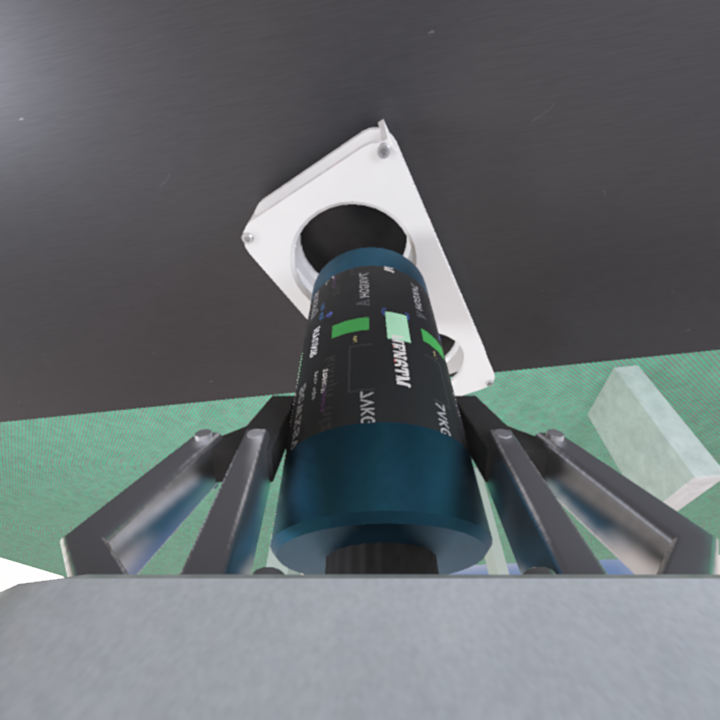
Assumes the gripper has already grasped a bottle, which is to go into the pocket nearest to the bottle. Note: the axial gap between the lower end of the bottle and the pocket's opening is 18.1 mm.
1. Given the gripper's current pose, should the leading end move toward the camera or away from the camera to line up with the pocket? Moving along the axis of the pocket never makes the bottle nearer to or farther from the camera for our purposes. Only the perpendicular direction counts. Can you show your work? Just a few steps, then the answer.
Leading end at (369, 299), pocket at (353, 266)
Gap along the axis ≈ 18.1 mm
Pushed straight in, it lands at (368, 280)
Its miss has a component of 14.1 px away from the camera
Scale that way ≈ 1.56 px/mm
Offset = 14.1 / 1.56 = 9.0 mm
Final answer: toward
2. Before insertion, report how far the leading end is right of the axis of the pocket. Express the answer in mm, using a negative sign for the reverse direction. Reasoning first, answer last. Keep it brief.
Leading end at (369, 299), pocket at (353, 266)
Gap along the axis ≈ 18.1 mm
Pushed straight in, it lands at (368, 280)
Its miss has a component of 15.4 px right
Scale that way ≈ 1.77 px/mm
Offset = 15.4 / 1.77 = 8.7 mm
Final answer: +8.7
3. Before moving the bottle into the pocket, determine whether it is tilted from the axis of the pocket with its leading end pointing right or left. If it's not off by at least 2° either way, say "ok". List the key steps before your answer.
Leading end at (369, 299)
50 mm back along its center line: (372, 366)
If it were straight, that would be at (371, 366)
The difference has a component of 0.5 px right
At about 2.31 px/mm, that's 0.5 / 2.31 = 0.2 mm
Its tail end leans asin(0.2 / 50) = 0° that way
Final answer: ok
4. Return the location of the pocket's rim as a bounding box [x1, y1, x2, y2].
[293, 206, 412, 313]
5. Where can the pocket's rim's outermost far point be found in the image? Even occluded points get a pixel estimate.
(354, 314)
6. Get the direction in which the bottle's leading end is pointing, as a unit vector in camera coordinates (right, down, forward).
[-0.01, -0.71, 0.70]
